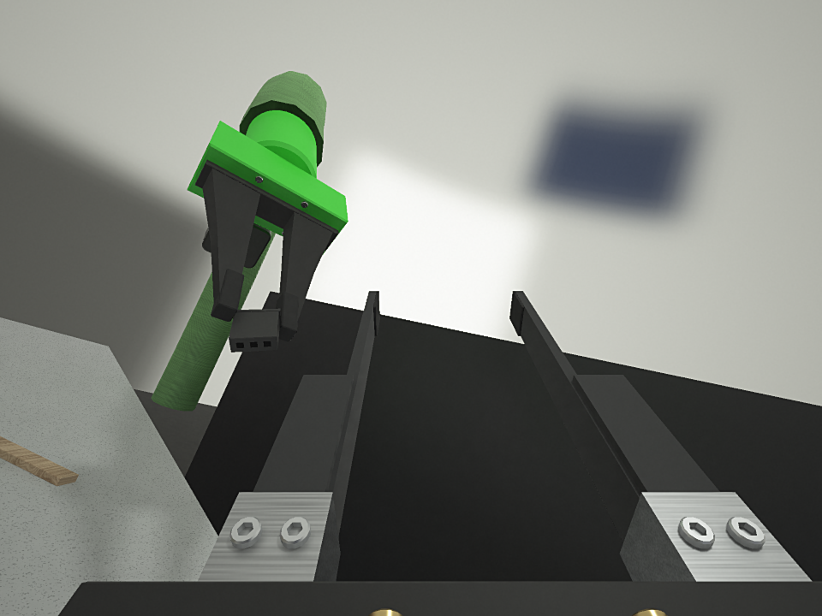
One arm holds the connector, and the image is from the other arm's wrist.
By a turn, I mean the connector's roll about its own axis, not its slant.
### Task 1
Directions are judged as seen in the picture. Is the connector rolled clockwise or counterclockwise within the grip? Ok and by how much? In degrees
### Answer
Counterclockwise, 30°
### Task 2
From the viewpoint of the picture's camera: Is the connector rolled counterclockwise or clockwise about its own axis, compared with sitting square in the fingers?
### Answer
Counterclockwise
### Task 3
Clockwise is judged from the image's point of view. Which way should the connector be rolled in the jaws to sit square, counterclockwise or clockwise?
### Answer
Clockwise
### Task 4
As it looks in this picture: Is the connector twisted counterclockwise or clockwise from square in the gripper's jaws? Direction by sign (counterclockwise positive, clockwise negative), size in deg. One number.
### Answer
+30
